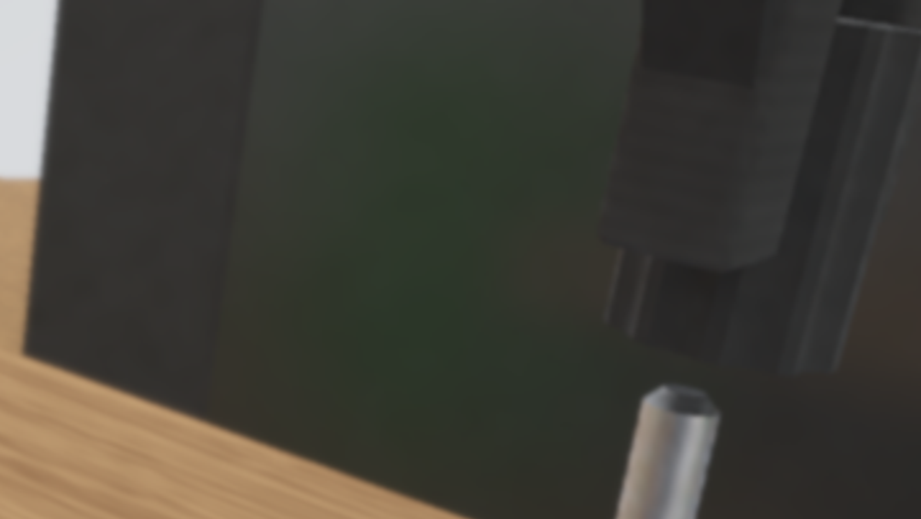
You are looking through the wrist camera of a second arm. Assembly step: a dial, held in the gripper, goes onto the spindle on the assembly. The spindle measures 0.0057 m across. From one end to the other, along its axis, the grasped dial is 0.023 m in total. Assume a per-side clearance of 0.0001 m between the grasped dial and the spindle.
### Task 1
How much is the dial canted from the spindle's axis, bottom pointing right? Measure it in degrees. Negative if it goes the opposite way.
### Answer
-1
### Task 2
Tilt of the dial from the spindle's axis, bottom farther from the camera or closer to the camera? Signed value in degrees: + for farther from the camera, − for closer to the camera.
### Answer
3
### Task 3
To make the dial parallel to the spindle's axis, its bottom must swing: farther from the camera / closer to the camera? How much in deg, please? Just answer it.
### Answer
closer, 3°
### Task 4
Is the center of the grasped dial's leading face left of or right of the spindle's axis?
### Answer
right
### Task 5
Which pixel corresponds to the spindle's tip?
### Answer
x=685, y=390
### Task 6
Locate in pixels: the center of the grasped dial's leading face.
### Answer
x=720, y=339
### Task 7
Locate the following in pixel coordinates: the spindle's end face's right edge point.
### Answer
x=706, y=394
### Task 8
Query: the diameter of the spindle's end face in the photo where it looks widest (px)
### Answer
43 px
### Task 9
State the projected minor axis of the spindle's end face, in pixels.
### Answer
8 px
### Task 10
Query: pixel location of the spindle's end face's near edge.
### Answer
x=684, y=394
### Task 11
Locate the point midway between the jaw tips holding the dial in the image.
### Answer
x=754, y=231
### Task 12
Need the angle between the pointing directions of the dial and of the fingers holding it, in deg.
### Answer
0°
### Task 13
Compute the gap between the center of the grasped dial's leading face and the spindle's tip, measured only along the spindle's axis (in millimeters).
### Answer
4.3 mm
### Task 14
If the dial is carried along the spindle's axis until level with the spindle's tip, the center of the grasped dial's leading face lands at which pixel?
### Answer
x=707, y=394
